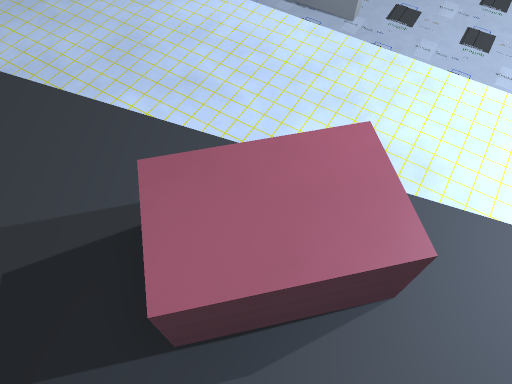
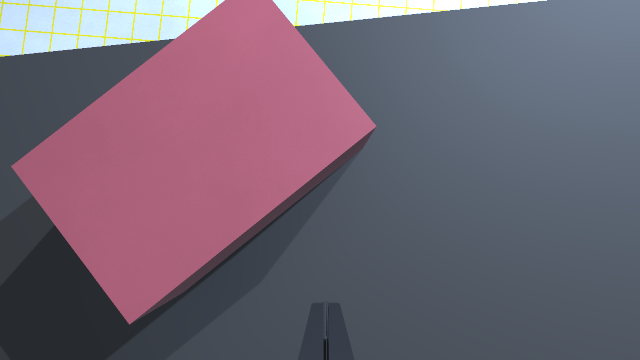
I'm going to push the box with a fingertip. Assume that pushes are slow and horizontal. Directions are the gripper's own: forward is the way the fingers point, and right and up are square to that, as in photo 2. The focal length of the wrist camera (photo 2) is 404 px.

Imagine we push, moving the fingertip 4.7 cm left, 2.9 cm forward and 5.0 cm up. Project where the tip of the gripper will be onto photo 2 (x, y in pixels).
(210, 167)

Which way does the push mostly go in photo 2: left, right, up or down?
up

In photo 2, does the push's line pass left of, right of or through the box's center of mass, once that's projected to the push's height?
Through it

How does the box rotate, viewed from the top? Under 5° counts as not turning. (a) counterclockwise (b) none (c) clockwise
b

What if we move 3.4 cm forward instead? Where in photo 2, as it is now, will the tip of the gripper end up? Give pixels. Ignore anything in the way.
(325, 258)

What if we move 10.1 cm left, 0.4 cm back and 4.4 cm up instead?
(30, 224)

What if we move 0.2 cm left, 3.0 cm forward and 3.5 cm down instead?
(322, 319)
